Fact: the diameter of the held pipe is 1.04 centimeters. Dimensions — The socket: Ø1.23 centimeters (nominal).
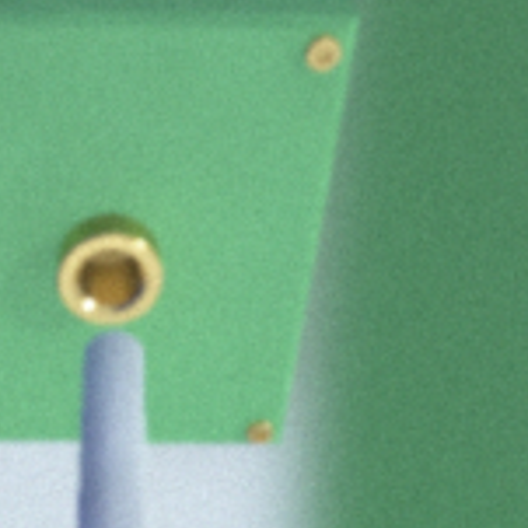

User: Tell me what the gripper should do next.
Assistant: Tilt the held pipe's rear end 2° right, pivoting on its tip. Shift the held pipe 0.8 mm away from the camera. Then slide it straight in.
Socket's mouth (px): [110, 281]
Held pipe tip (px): [113, 355]
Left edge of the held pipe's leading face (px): [83, 356]
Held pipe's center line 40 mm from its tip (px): [111, 517]
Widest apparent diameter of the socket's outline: 65 px
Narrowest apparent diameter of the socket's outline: 56 px
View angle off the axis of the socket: 33°
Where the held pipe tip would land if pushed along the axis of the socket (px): [109, 278]
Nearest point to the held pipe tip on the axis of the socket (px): [114, 359]
